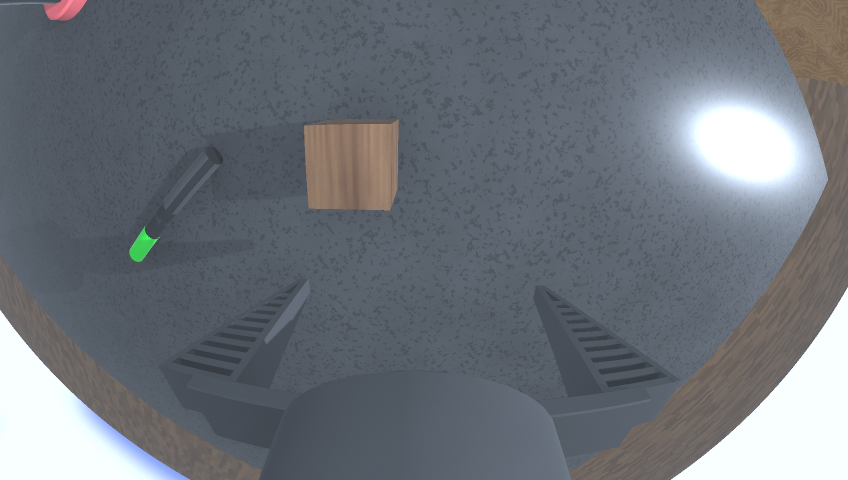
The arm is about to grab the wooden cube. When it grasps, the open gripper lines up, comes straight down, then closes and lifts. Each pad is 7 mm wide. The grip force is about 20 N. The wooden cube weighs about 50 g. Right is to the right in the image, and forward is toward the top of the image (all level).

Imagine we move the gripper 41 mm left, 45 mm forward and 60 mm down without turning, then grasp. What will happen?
It's held firmly, and lifts cleanly.
